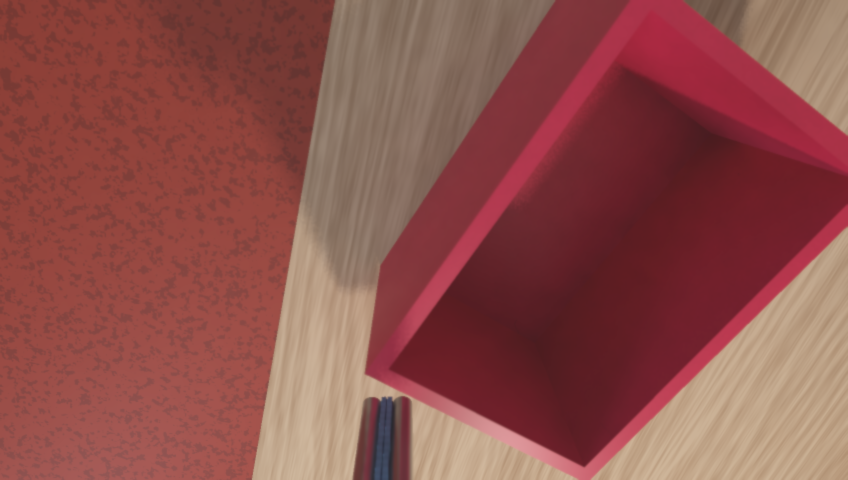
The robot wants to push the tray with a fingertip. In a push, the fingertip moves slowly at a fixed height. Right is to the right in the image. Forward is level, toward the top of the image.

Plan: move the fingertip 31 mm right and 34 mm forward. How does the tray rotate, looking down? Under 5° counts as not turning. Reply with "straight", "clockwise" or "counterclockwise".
straight
